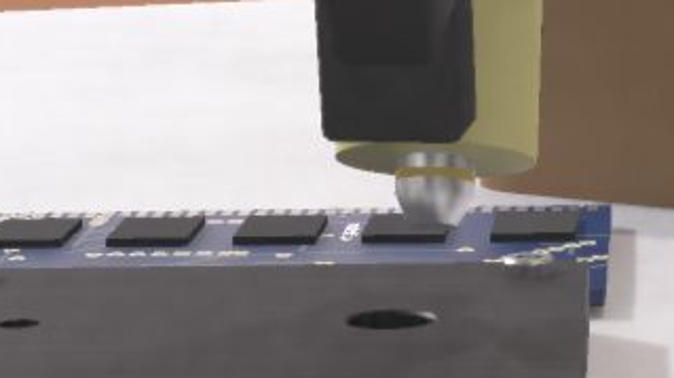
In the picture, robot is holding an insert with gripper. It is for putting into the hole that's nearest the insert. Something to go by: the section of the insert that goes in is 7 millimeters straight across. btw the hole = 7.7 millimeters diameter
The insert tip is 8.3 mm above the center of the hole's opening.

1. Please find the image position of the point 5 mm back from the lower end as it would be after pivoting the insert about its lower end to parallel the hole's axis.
[431, 169]
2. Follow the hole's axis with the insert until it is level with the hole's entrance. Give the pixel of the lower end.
[435, 320]
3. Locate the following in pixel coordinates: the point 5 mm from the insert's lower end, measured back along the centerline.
[435, 169]
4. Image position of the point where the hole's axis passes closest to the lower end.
[387, 226]
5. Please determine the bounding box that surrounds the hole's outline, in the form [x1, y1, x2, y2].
[346, 310, 434, 328]
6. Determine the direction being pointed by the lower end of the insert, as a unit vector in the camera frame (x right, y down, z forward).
[-0.04, 1.00, -0.07]
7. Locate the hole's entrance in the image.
[390, 319]
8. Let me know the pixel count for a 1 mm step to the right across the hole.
11.4
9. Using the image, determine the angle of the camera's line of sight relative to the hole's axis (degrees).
78
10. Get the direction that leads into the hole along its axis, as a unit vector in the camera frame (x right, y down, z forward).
[0.03, 0.96, 0.27]
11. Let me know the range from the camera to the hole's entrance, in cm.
25.9 cm
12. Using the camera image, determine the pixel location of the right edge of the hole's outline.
[434, 318]
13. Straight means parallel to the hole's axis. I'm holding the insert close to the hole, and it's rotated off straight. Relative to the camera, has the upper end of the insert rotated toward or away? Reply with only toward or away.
away
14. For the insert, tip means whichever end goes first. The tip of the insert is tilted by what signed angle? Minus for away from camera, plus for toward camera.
+19°
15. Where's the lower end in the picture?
[433, 226]
